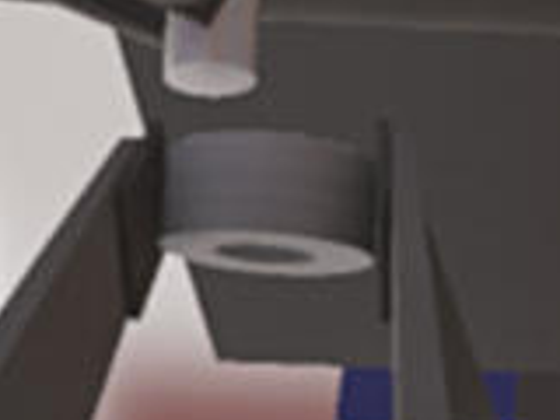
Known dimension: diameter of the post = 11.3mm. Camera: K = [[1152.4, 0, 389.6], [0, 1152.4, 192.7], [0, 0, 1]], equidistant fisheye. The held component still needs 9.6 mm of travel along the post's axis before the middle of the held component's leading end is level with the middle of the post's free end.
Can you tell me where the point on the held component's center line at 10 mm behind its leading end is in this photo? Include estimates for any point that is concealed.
(266, 241)

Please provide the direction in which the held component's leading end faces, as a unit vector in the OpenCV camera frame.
[0.06, -0.97, 0.24]

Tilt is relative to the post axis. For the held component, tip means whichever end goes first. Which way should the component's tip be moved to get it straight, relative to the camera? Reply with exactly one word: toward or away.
away

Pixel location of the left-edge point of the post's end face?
(163, 77)

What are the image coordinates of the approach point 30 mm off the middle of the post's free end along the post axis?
(199, 322)

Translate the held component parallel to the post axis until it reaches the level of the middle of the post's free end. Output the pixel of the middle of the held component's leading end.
(275, 88)

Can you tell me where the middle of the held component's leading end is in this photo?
(273, 161)

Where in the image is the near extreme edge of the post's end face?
(209, 61)

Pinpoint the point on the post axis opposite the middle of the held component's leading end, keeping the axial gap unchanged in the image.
(206, 153)

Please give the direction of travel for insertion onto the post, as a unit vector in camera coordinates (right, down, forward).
[0.00, -0.96, 0.27]

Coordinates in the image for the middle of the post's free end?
(209, 79)
